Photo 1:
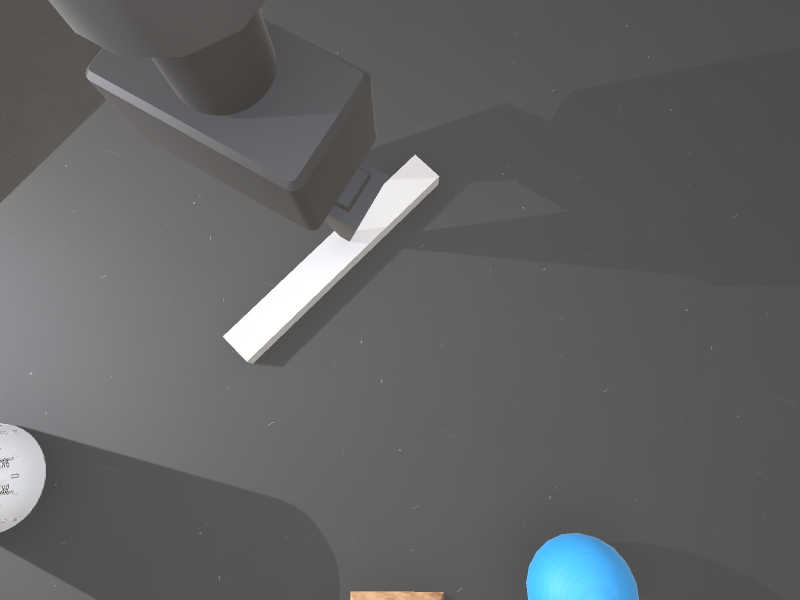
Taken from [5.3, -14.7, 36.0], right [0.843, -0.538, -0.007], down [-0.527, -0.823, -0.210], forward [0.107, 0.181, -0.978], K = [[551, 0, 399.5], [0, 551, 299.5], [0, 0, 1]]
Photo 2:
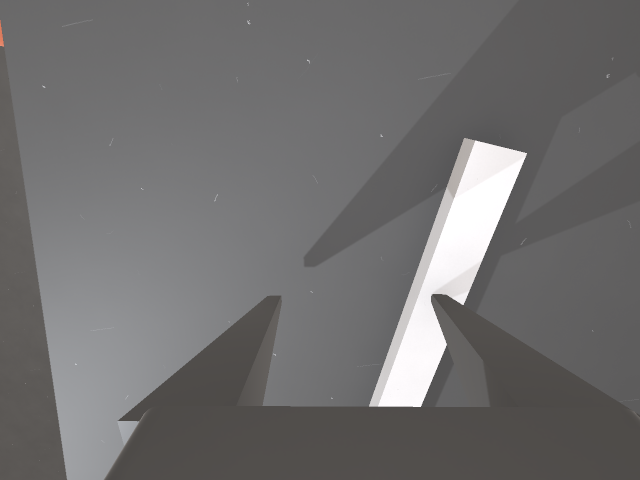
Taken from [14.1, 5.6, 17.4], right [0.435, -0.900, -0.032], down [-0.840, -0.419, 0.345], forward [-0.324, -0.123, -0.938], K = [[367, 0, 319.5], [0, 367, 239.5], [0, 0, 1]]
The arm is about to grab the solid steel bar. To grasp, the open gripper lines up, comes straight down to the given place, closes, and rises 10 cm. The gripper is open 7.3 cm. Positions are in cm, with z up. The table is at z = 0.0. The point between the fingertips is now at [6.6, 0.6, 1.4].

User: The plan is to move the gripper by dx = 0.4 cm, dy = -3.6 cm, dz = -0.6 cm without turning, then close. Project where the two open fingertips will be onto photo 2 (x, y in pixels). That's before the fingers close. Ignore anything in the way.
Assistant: [349, 315] and [493, 315]

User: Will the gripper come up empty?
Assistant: No.

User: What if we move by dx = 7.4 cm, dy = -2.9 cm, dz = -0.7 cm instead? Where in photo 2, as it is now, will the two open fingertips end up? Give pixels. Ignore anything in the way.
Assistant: [407, 189] and [571, 186]
